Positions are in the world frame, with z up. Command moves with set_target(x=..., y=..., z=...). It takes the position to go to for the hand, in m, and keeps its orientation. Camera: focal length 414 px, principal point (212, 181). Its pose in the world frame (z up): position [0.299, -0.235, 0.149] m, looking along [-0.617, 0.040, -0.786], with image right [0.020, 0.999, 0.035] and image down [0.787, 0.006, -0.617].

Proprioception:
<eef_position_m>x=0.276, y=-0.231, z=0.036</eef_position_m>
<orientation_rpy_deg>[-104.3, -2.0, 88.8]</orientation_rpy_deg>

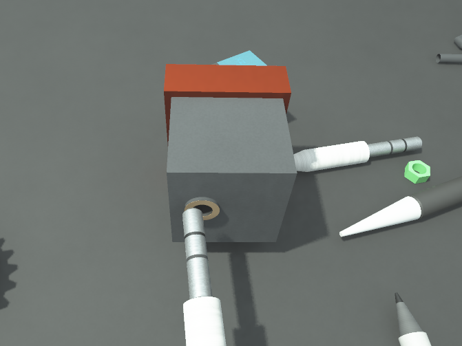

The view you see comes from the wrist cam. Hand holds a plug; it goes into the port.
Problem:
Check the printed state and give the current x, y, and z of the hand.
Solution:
x=0.276, y=-0.231, z=0.036
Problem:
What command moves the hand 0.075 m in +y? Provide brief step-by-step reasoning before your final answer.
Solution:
Now at x=0.276, y=-0.231, z=0.036
Move by x=0.000, y=0.075, z=0.000
x: 0.276 + 0.000 = 0.276
y: -0.231 + 0.075 = -0.156
z: 0.036 + 0.000 = 0.036
Answer: set_target(x=0.276, y=-0.156, z=0.036)
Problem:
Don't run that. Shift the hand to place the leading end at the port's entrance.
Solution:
set_target(x=0.273, y=-0.228, z=0.032)
